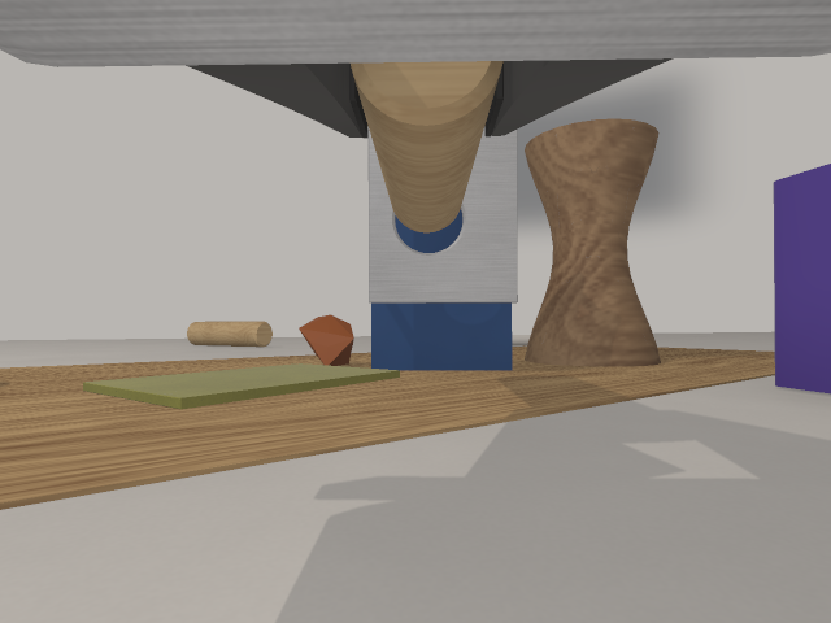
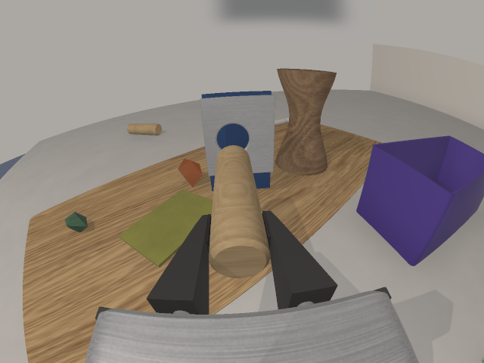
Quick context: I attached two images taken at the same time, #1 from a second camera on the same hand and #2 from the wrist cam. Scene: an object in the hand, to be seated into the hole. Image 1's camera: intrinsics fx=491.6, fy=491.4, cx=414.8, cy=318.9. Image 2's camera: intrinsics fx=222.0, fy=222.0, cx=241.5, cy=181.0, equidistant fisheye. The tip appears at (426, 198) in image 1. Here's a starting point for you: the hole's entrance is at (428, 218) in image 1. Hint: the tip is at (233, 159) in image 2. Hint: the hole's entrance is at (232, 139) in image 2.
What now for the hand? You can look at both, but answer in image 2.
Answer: It's lined up and straight, so slide it straight in.
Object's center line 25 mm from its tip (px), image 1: (426, 178)
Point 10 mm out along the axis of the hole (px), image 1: (429, 213)
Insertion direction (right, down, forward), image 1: [0.02, 0.01, 1.00]
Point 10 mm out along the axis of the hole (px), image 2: (233, 143)
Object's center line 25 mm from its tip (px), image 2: (234, 175)
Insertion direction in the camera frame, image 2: [-0.06, -0.51, 0.86]
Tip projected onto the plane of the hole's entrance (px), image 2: (231, 141)
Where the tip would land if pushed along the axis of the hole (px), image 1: (426, 222)

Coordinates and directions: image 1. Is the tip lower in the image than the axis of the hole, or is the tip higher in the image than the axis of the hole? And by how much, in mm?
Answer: 1.7 mm lower

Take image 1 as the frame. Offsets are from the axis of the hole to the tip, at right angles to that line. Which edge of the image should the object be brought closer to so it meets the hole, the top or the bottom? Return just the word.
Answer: top
